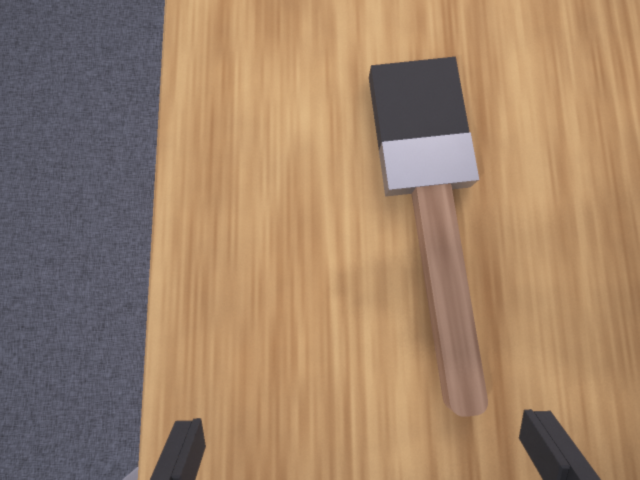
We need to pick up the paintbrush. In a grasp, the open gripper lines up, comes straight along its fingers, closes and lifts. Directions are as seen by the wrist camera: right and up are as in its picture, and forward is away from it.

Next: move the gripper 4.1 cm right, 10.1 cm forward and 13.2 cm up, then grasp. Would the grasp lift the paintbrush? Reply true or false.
true

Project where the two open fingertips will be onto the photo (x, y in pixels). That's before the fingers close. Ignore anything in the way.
[333, 100] and [503, 94]
